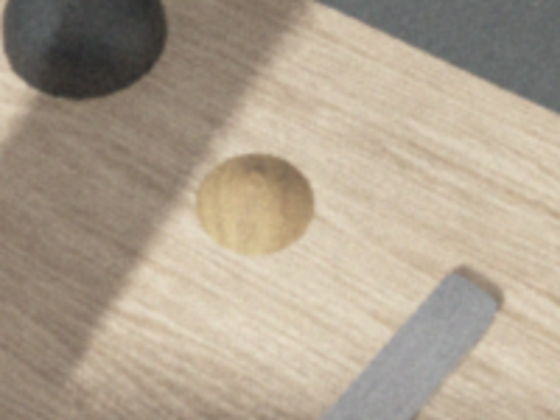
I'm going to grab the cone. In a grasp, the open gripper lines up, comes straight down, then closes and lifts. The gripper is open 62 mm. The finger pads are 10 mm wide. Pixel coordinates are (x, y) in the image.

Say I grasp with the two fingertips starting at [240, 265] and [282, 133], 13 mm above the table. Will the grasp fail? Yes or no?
Yes
